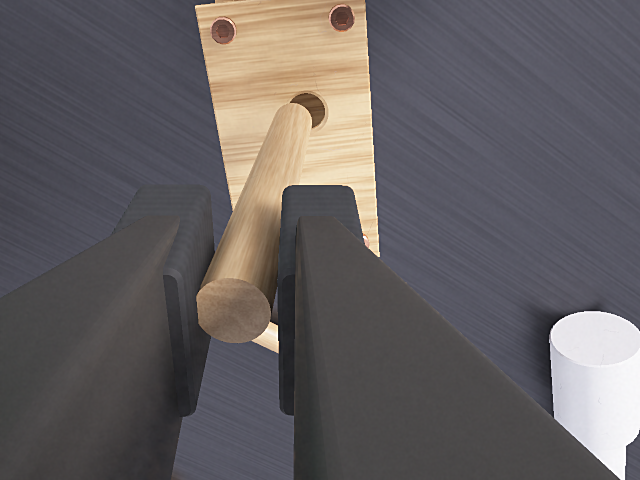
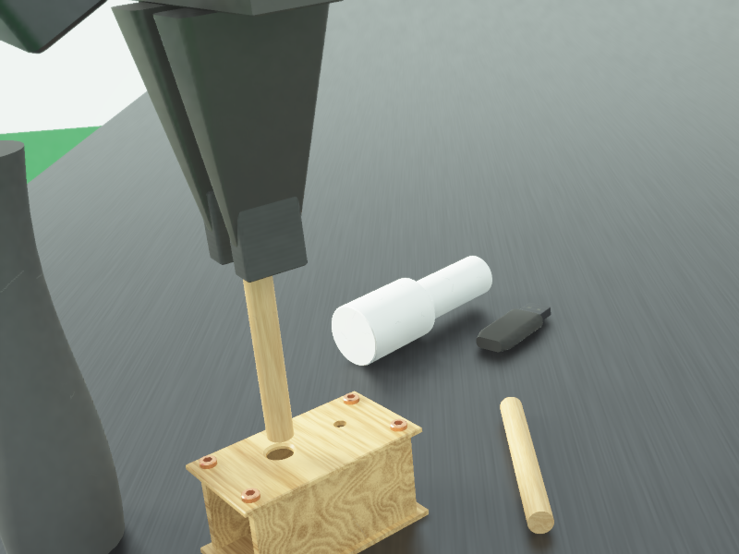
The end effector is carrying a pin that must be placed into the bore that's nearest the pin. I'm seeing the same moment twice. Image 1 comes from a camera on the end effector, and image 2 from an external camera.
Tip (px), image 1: [292, 122]
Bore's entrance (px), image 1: [306, 113]
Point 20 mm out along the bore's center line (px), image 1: [307, 141]
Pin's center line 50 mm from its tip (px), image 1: [264, 210]
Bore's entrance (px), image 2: [279, 451]
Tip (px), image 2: [280, 434]
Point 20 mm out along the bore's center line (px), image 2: [272, 396]
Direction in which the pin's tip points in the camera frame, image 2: [0.08, 0.89, 0.45]
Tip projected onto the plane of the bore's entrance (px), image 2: [283, 455]
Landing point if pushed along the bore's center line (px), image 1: [293, 112]

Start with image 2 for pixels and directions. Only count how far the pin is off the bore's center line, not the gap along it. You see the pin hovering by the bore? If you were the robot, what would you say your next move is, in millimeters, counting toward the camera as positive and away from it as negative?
-3.0 mm

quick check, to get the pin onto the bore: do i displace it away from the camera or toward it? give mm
away from the camera, 3.0 mm

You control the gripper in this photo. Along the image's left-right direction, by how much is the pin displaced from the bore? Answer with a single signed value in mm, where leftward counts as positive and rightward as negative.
-1.0 mm

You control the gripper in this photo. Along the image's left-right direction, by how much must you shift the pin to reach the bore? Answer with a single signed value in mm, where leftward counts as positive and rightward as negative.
+1.0 mm

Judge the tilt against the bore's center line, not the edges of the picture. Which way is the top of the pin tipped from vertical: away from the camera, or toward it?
toward

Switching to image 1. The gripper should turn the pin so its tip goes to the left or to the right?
So the tip goes to the left.

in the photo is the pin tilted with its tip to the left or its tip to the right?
right

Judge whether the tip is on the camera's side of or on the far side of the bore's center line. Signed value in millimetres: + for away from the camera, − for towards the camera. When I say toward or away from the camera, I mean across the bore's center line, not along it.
-0.3
